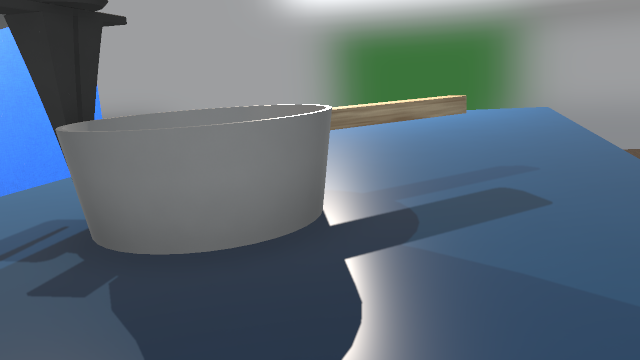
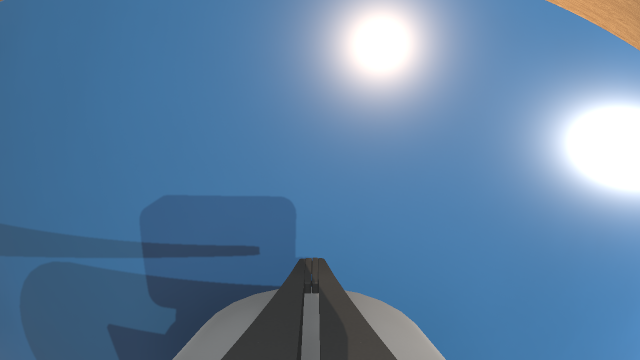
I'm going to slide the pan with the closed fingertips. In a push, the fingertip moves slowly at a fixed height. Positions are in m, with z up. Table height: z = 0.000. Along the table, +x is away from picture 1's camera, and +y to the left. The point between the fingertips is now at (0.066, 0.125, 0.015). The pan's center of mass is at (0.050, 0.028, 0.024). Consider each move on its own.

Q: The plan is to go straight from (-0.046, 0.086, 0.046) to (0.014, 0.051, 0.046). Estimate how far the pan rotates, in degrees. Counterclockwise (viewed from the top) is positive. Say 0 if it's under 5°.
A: 0

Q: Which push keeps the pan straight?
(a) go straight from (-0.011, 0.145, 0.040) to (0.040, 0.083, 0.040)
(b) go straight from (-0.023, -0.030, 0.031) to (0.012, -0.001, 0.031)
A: (b)

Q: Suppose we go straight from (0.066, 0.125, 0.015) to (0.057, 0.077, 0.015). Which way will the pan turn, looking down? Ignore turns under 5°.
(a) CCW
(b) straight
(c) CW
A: b

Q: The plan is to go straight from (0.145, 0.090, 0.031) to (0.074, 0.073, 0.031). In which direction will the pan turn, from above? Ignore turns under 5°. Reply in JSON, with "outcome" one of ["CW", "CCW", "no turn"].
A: {"outcome": "CCW"}

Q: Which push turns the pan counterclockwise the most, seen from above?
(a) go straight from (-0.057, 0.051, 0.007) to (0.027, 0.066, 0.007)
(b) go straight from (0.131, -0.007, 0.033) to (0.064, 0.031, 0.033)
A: (b)

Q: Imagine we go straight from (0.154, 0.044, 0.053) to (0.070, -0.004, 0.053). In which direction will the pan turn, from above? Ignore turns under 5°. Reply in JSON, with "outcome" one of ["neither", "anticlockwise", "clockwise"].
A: {"outcome": "clockwise"}

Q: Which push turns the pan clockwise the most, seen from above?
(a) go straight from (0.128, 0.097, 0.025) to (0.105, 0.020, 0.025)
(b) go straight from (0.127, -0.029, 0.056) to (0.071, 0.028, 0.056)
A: (a)
